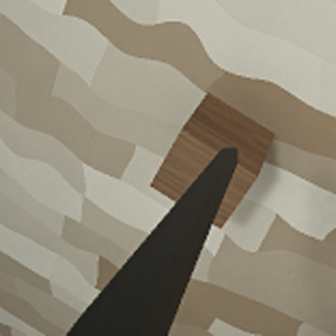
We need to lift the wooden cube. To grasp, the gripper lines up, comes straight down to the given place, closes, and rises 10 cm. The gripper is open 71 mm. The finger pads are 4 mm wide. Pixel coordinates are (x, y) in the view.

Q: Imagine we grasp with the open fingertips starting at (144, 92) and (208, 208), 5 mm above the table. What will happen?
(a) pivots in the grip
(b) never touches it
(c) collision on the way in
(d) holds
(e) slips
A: e
